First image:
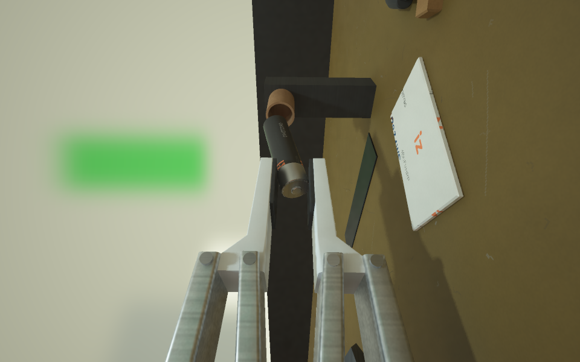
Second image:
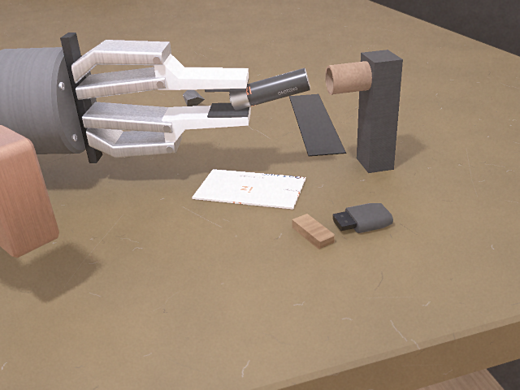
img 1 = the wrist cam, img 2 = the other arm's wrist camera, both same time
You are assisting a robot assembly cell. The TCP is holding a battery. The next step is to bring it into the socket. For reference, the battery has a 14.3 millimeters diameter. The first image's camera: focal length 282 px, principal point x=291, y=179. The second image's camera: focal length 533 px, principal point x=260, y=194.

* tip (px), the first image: x=275, y=124
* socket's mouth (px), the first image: x=280, y=115
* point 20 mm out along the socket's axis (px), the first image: x=279, y=129
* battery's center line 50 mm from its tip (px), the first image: x=296, y=189
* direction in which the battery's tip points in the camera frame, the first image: [-0.24, -0.74, 0.63]
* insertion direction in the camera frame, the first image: [0.00, -0.58, 0.81]
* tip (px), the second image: x=307, y=78
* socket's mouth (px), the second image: x=329, y=80
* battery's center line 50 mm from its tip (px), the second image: x=232, y=100
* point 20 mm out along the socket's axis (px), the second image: x=298, y=83
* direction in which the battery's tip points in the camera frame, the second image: [0.95, -0.23, -0.19]
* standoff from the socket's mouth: 14 mm
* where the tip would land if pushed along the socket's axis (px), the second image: x=329, y=76
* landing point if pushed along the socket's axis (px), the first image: x=276, y=115
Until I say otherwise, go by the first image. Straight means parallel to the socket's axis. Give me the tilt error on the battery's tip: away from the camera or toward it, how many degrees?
Toward the camera, 12°
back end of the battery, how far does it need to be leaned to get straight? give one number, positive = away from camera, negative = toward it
-12°
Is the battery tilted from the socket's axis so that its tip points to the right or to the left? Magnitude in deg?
left, 15°
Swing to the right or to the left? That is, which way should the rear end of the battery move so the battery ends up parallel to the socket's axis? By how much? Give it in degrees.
left, 15°
